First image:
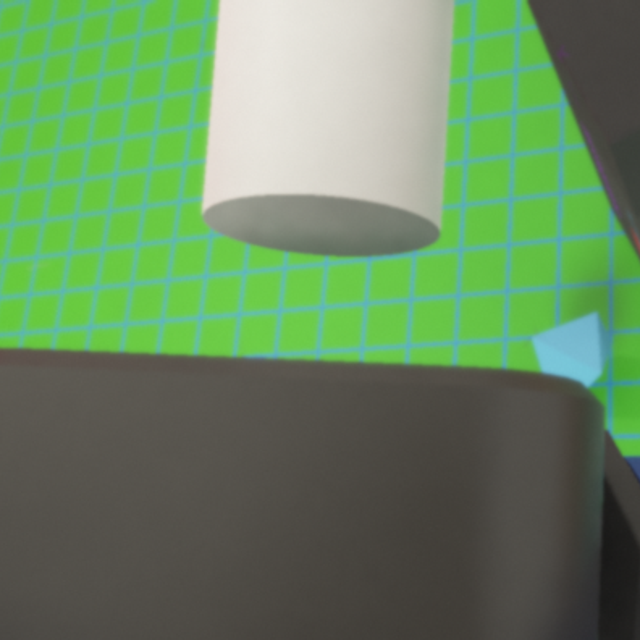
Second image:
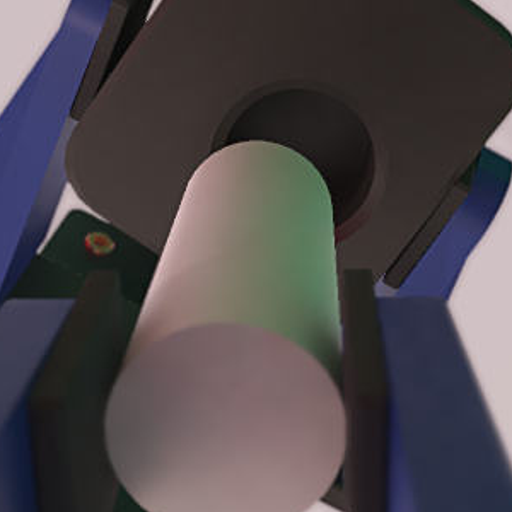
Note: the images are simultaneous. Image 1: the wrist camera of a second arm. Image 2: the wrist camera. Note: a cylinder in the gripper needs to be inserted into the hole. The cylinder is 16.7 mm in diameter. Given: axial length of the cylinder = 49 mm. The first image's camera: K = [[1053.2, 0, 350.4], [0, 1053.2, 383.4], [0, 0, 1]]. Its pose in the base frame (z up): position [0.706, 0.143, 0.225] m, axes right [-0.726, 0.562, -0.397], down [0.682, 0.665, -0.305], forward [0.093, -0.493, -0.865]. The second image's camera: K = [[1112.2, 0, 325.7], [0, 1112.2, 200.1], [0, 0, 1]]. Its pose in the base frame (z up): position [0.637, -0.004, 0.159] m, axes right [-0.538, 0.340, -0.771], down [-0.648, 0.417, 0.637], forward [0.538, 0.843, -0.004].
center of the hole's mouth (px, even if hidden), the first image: (353,397)
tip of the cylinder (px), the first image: (321,228)
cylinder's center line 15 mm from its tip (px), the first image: (336,24)
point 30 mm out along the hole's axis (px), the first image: (378,6)
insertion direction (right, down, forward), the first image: [-0.06, 0.99, -0.12]
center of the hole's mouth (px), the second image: (298,167)
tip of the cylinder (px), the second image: (257,213)
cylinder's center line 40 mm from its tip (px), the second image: (234,374)
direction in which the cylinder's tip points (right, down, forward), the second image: [-0.01, -0.30, 0.95]
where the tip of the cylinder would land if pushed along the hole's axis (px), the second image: (261,185)
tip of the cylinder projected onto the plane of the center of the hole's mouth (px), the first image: (310,388)
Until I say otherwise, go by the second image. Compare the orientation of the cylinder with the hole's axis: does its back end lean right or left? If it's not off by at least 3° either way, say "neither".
neither
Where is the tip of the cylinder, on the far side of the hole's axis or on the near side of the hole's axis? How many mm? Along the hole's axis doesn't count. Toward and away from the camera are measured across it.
far side, 2.7 mm
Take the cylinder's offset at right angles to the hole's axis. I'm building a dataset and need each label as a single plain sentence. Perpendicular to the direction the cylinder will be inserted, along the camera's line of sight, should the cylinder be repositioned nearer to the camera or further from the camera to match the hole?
It should be repositioned nearer to the camera.
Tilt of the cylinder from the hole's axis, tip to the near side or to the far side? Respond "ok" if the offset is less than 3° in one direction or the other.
ok
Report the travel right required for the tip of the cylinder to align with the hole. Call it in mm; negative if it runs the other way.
4.3
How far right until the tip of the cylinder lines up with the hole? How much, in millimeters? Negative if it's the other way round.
4.3
